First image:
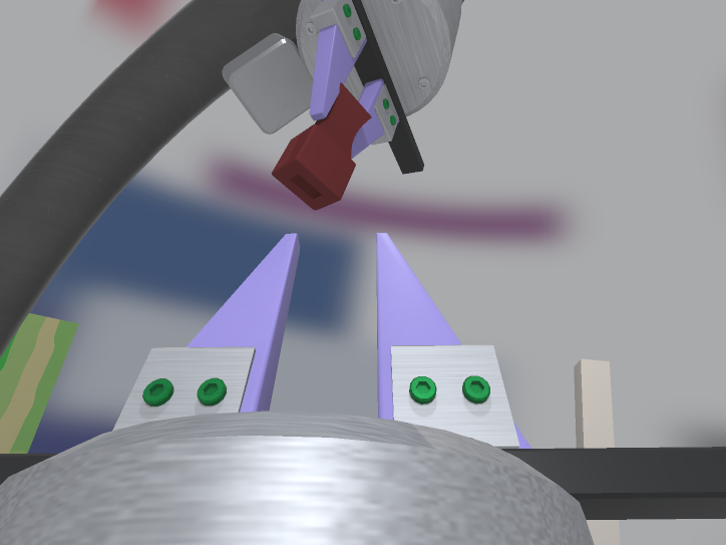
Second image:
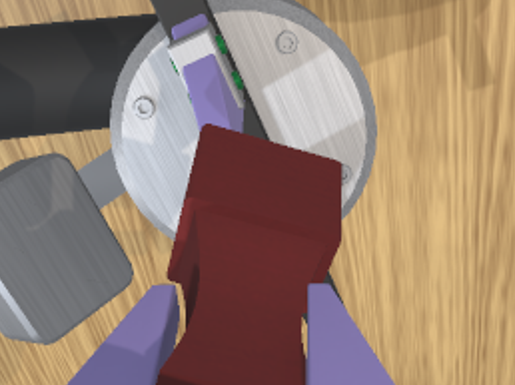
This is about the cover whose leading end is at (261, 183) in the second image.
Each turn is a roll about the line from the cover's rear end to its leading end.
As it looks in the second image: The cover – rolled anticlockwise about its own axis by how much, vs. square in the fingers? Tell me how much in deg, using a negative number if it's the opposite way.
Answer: -18

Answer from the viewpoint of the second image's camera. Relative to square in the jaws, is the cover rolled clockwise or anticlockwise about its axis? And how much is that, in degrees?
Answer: clockwise, 18°

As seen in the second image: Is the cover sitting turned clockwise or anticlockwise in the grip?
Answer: clockwise
